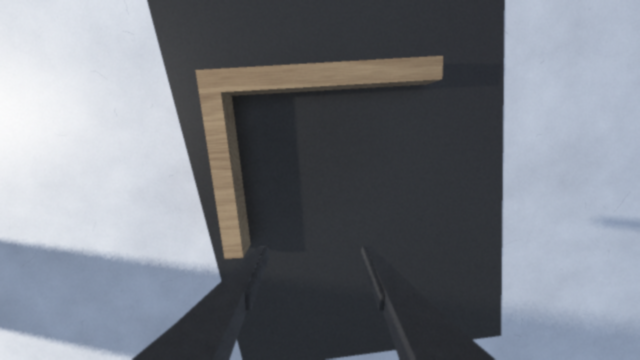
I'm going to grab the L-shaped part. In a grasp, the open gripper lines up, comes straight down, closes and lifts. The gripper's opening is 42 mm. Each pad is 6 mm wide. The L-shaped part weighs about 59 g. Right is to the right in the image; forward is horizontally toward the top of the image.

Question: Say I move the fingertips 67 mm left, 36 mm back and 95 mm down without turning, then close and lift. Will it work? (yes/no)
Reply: yes

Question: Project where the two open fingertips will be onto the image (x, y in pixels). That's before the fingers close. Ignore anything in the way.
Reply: (212, 234) and (262, 235)

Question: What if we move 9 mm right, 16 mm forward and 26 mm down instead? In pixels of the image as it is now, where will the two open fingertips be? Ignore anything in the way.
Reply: (294, 201) and (371, 201)

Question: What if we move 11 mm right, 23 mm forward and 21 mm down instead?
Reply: (295, 190) and (376, 190)
